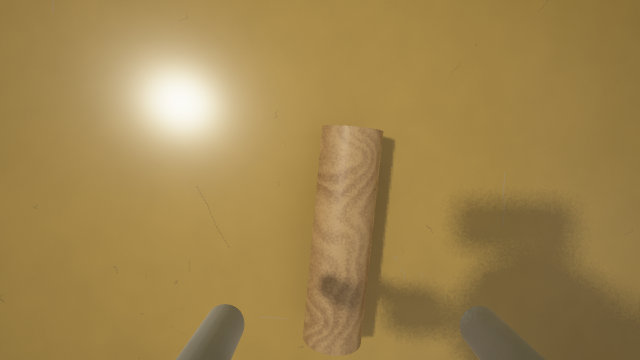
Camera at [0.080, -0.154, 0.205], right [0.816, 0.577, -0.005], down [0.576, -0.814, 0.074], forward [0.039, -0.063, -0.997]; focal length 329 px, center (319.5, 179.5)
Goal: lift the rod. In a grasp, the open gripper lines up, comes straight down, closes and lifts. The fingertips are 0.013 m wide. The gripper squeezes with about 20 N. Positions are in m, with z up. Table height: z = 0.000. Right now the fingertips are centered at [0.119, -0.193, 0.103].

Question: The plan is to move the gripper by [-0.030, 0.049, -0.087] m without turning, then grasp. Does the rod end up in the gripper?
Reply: Yes

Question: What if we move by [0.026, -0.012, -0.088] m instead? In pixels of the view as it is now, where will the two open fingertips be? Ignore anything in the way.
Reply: [304, 288] and [419, 288]

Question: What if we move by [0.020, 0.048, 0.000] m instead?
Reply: [381, 238] and [599, 239]

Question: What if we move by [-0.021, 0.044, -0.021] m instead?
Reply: [277, 170] and [461, 171]

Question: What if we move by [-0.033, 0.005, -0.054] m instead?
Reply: [220, 219] and [363, 220]

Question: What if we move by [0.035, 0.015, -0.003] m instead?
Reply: [358, 342] and [566, 344]

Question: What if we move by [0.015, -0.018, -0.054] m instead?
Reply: [274, 312] and [414, 313]
